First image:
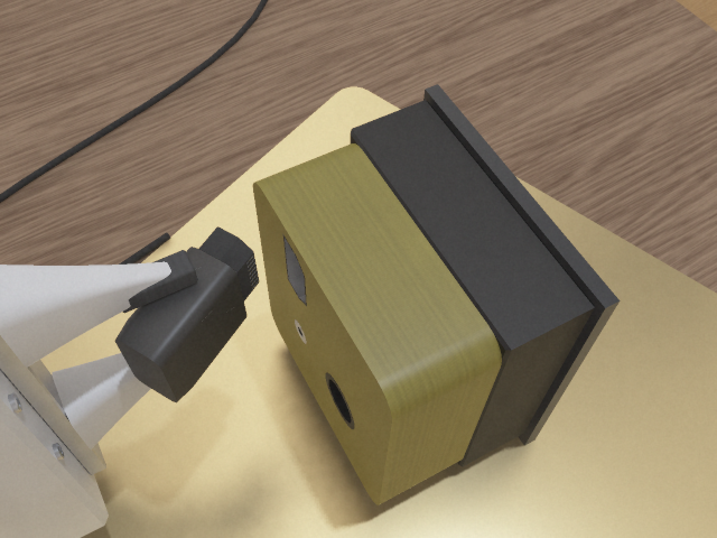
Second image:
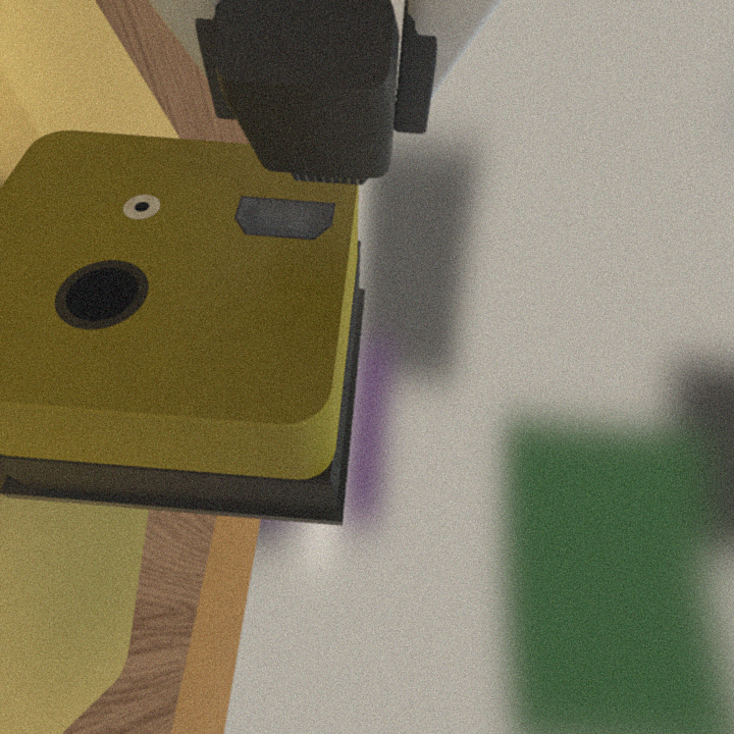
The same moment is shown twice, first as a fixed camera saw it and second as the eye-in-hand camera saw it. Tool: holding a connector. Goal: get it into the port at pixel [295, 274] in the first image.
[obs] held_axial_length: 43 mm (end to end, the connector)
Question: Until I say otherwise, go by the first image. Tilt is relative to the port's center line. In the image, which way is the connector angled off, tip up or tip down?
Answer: Tip up
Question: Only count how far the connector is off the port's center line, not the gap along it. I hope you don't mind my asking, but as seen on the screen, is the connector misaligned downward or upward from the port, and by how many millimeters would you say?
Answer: Upward, 11 mm
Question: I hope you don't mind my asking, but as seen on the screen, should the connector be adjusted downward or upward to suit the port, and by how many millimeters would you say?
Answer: Downward, 11 mm
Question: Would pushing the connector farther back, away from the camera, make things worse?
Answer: No
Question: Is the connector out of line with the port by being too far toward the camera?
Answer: Yes
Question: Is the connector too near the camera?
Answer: Yes
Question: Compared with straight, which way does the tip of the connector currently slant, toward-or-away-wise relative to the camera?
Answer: Away from the camera
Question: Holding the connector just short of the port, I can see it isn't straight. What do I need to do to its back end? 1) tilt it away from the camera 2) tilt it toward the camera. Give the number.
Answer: 1
